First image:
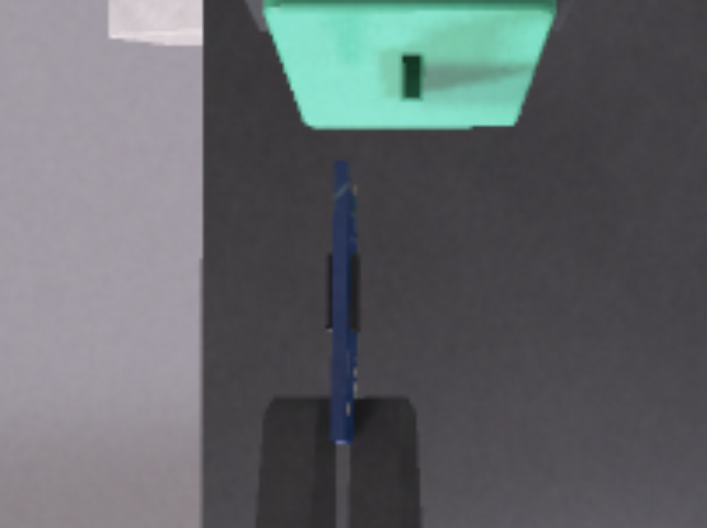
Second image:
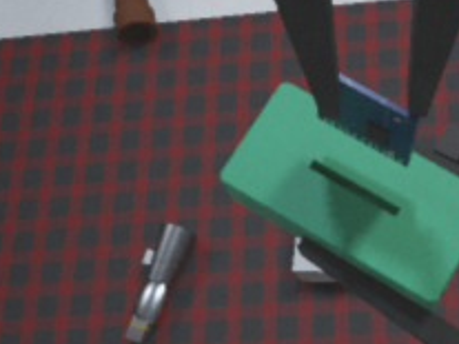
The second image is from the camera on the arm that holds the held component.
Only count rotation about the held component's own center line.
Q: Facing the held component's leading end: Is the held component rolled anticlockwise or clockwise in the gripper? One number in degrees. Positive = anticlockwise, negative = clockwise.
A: 30

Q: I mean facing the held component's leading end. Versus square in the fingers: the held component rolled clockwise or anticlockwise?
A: anticlockwise

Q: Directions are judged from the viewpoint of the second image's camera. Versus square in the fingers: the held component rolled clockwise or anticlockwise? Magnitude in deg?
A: clockwise, 30°
